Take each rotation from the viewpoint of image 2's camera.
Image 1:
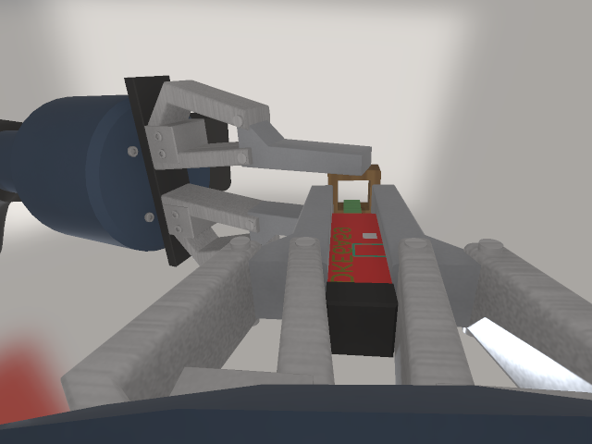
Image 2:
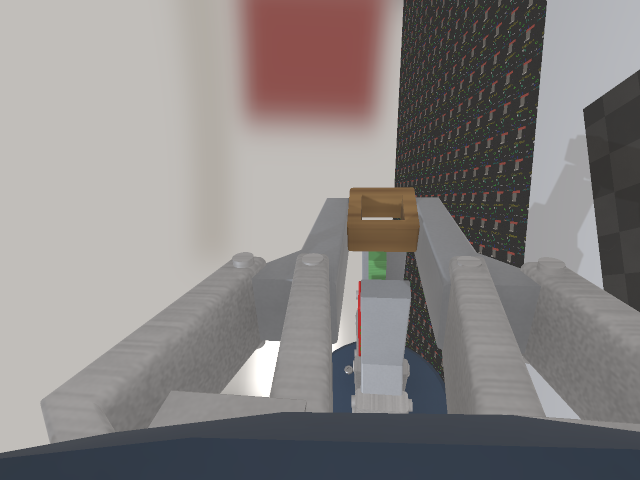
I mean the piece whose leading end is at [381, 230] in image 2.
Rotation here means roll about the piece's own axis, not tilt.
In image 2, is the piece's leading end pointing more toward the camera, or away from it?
Away
